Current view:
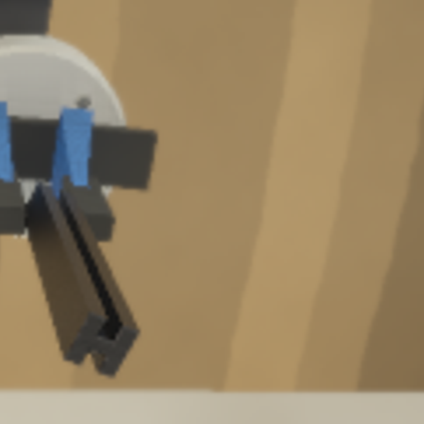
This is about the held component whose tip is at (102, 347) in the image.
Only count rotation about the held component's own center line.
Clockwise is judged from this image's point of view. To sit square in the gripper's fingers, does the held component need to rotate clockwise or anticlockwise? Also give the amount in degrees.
19° anticlockwise

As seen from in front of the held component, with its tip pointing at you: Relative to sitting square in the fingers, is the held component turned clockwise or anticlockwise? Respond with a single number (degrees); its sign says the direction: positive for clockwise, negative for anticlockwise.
19

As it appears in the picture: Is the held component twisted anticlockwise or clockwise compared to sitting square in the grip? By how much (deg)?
19° clockwise

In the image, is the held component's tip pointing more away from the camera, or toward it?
Toward
